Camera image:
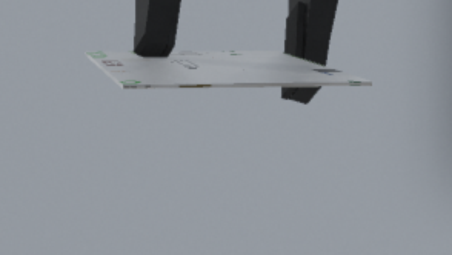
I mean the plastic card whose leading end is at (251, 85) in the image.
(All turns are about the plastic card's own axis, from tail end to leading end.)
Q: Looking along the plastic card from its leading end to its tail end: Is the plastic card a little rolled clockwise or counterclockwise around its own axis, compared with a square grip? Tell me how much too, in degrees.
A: counterclockwise, 16.6 degrees

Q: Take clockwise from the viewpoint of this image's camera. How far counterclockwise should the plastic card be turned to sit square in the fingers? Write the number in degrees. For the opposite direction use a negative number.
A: -16.6

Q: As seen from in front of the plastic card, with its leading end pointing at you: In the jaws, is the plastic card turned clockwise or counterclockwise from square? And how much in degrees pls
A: counterclockwise, 16.6 degrees
